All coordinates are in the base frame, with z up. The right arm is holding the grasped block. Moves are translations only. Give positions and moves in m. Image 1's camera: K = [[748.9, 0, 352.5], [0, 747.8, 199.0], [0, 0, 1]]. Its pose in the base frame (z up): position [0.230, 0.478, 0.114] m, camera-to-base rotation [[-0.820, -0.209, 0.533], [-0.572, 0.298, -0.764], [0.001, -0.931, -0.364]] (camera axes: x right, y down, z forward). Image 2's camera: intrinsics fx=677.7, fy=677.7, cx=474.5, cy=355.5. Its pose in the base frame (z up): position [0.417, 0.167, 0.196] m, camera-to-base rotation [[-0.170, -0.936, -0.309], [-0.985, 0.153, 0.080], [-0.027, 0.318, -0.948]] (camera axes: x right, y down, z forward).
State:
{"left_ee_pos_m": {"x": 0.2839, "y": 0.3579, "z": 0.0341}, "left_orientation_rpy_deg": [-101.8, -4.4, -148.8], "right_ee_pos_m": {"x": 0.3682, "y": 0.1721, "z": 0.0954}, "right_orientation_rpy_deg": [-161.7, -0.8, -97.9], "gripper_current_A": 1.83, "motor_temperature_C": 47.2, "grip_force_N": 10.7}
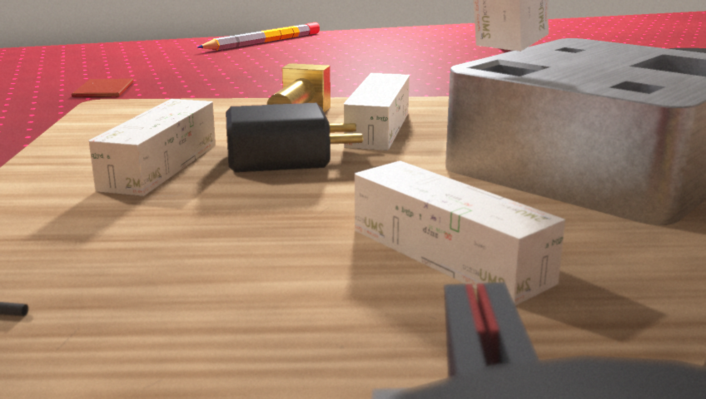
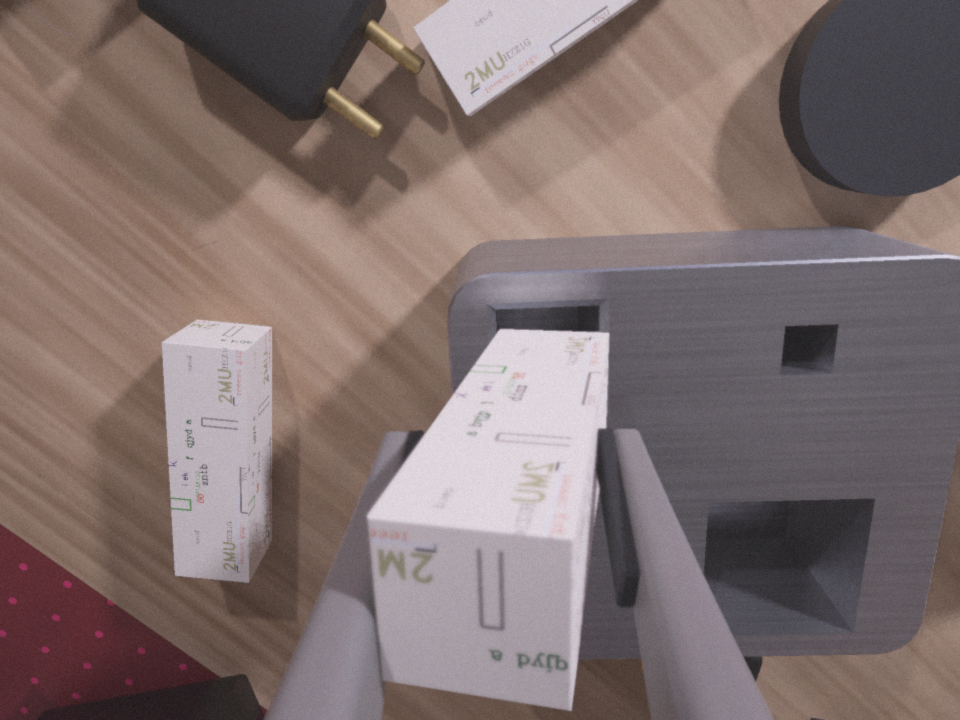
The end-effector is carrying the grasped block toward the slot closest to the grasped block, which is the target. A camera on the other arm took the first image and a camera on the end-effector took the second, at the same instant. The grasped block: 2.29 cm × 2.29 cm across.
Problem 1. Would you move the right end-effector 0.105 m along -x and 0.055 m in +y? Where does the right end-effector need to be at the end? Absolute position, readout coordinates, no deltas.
{"x": 0.2632, "y": 0.2271, "z": 0.0954}
